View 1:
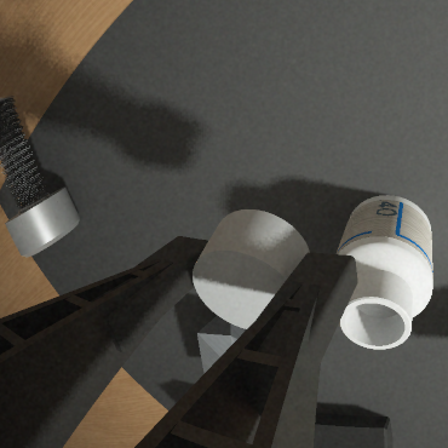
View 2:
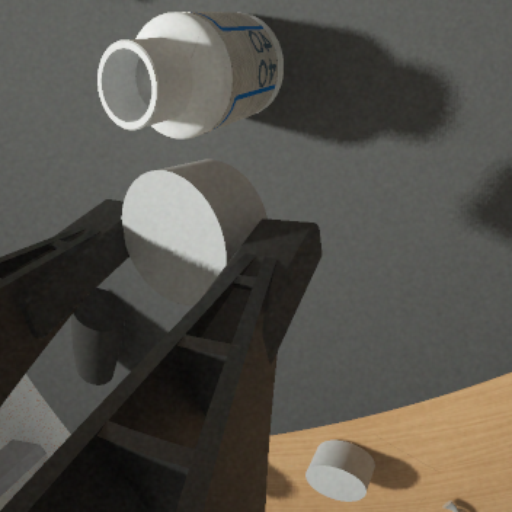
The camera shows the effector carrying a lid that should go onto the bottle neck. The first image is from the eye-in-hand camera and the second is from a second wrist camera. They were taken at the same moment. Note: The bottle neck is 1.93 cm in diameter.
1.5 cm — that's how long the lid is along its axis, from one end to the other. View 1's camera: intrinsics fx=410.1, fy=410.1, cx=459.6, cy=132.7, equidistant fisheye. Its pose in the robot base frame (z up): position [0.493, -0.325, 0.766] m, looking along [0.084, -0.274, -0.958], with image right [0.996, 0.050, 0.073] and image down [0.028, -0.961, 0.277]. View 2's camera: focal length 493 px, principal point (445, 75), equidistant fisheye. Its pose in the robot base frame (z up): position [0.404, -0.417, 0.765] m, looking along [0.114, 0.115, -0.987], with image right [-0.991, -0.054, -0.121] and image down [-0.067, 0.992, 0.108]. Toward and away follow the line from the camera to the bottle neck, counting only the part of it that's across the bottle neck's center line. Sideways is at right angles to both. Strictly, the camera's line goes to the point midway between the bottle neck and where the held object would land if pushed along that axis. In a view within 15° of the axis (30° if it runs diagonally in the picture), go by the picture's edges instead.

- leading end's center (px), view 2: (216, 220)
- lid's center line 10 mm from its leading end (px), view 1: (250, 279)
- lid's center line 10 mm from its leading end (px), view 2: (186, 233)
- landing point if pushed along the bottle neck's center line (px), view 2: (225, 213)
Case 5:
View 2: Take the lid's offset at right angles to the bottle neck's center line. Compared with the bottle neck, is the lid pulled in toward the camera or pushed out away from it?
Pulled in
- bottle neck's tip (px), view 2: (125, 85)
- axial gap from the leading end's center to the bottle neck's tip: 4 mm
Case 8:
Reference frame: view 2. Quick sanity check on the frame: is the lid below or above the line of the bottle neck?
Below
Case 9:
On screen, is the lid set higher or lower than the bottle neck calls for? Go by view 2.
lower
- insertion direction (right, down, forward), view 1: [-0.07, -0.28, 0.96]
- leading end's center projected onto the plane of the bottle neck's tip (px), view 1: (267, 243)
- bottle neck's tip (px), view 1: (374, 325)
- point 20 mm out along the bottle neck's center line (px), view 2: (55, 99)
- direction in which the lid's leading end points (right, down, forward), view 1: [-0.11, -0.40, 0.91]
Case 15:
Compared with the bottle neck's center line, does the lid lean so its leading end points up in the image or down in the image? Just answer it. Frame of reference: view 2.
down
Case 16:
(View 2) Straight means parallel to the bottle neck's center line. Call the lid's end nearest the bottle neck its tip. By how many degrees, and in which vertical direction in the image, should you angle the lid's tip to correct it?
8° up
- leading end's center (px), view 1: (262, 251)
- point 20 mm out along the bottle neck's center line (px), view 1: (366, 383)
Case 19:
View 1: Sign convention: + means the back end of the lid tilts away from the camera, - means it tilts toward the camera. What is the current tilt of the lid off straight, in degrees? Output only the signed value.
+6
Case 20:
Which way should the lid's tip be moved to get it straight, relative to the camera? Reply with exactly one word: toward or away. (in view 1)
away
